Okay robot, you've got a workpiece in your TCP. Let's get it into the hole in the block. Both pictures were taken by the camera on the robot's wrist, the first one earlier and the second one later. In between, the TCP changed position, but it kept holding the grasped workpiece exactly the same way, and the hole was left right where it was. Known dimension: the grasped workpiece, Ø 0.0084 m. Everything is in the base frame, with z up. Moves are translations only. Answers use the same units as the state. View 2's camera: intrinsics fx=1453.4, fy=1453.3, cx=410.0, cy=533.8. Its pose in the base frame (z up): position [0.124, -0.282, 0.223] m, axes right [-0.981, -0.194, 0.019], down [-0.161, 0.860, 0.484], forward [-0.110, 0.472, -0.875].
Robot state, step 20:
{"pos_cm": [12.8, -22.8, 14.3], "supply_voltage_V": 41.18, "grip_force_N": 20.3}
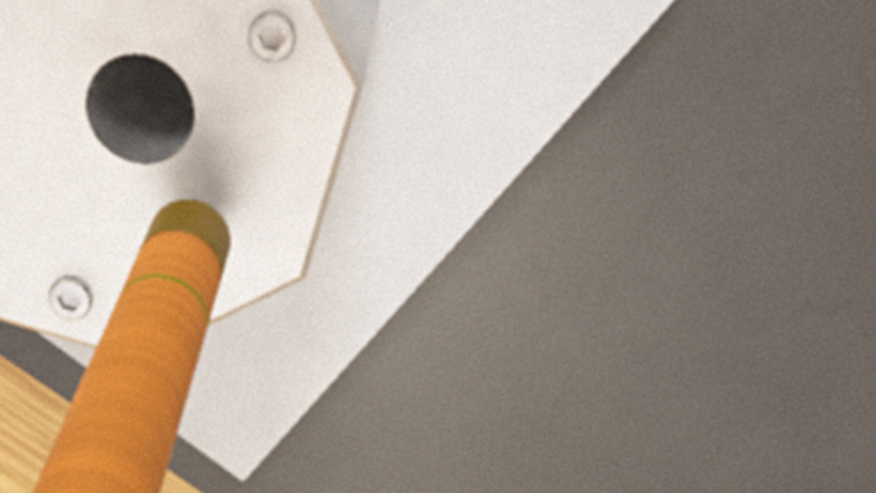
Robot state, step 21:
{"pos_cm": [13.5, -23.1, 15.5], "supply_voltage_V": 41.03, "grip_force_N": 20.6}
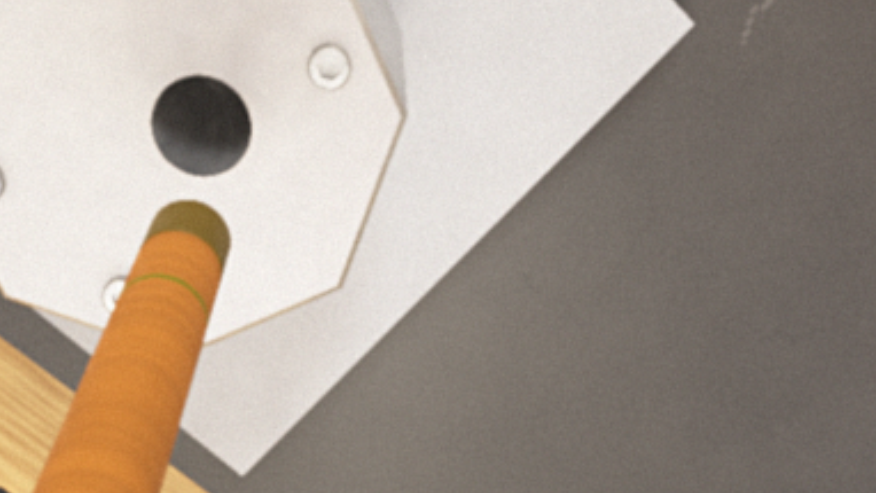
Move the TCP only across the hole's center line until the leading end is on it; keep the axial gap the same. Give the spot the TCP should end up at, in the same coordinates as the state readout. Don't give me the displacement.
[13.7, -23.7, 15.5]
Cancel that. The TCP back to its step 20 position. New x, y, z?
[12.8, -22.8, 14.3]
